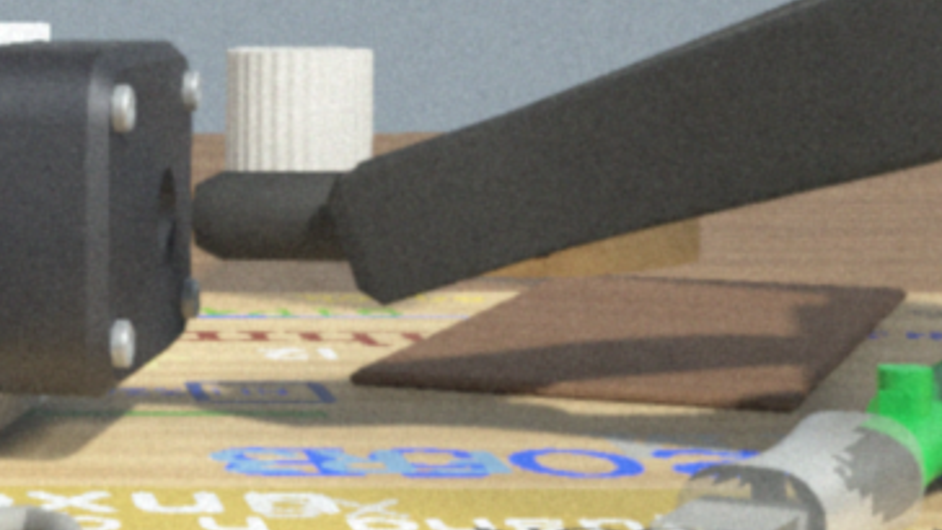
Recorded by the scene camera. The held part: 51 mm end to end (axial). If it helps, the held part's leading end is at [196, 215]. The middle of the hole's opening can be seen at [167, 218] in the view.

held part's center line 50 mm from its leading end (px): [691, 219]

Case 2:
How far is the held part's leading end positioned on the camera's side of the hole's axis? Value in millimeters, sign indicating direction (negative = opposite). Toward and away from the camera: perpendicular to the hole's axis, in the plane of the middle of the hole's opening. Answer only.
-2
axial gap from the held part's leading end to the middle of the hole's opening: 3 mm
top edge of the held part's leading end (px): [196, 183]
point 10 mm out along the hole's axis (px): [262, 220]
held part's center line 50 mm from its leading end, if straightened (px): [691, 228]
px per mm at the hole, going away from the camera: 1.7
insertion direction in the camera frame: [-0.96, -0.01, 0.29]
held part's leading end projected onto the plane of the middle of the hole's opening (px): [170, 214]

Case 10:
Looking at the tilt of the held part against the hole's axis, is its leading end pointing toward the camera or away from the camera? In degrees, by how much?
toward, 1°

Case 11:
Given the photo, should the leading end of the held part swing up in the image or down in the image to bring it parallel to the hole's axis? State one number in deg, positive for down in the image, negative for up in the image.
-1
